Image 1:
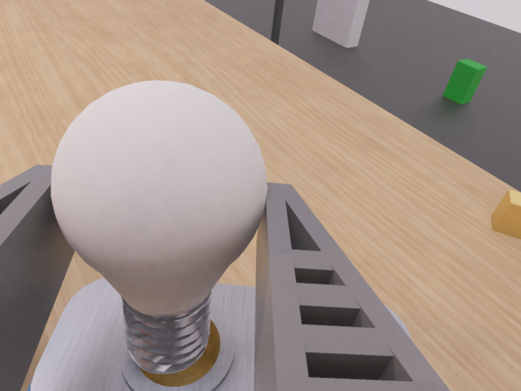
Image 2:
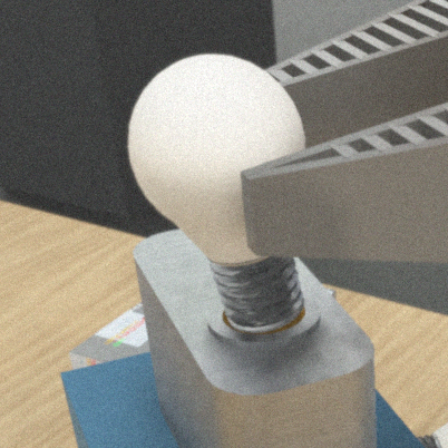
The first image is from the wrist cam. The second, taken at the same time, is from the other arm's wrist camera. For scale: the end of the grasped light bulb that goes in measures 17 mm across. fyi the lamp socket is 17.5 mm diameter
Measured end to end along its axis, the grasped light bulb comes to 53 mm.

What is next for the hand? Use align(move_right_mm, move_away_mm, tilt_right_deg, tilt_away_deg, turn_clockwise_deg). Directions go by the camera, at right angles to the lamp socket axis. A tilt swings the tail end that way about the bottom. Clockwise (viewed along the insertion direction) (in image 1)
align(2.0, -0.5, -3, -10, 0)
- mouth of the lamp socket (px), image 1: (178, 344)
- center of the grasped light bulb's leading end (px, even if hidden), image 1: (168, 339)
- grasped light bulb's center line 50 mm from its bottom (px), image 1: (164, 105)
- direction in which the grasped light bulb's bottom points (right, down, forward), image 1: [-0.11, 0.86, 0.51]
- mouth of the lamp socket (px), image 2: (263, 313)
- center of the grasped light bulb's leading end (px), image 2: (266, 311)
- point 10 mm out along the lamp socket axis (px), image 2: (259, 270)
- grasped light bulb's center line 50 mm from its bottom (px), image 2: (197, 78)
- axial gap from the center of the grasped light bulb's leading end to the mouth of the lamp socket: 1.5 mm
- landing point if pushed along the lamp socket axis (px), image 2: (267, 317)
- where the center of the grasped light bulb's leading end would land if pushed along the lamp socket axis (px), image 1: (168, 343)
